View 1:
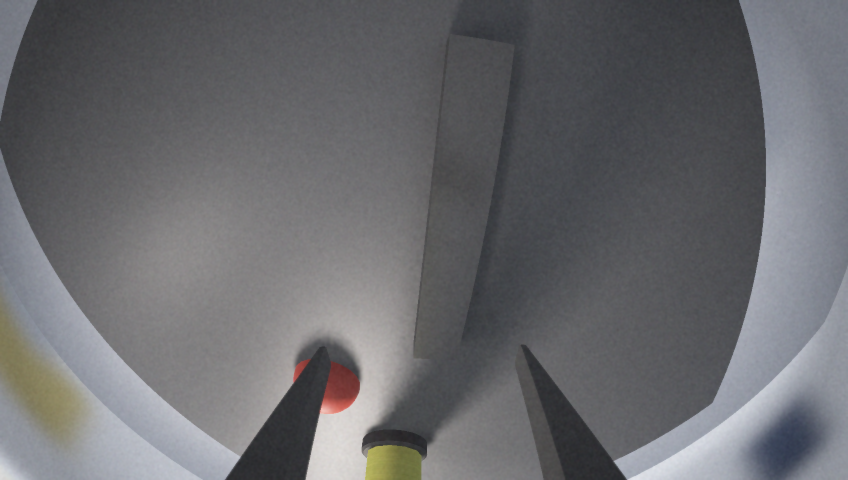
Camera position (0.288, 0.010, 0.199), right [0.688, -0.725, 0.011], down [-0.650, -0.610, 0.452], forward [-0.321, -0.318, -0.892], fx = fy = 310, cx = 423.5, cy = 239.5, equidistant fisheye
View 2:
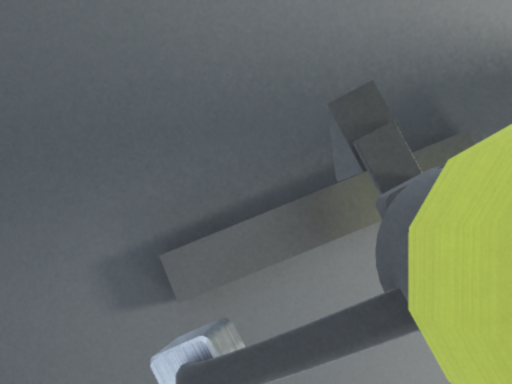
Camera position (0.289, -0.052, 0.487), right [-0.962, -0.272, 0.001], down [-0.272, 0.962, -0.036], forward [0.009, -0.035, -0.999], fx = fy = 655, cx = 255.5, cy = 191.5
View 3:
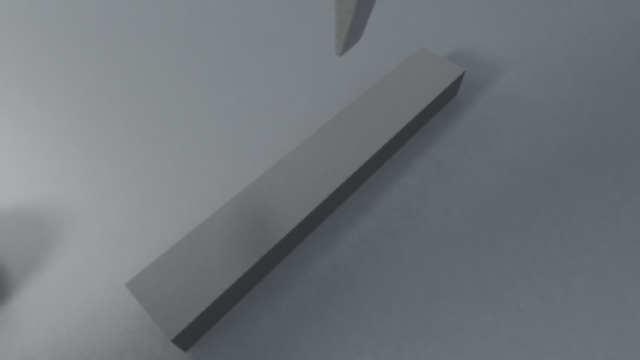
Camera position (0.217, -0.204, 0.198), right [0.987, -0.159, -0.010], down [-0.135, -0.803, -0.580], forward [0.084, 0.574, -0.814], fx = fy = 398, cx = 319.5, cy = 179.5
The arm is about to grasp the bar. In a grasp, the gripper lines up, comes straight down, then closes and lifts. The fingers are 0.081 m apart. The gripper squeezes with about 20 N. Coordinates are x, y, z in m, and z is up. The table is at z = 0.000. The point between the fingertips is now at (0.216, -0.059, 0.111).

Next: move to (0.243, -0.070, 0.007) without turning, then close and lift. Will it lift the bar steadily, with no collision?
Yes

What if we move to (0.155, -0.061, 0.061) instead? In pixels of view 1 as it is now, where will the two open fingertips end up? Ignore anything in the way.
(301, 342) and (423, 346)

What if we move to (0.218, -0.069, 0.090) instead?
(357, 330) and (521, 327)

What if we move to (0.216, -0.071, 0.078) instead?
(361, 319) and (515, 316)

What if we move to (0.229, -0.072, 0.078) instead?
(378, 306) and (534, 302)
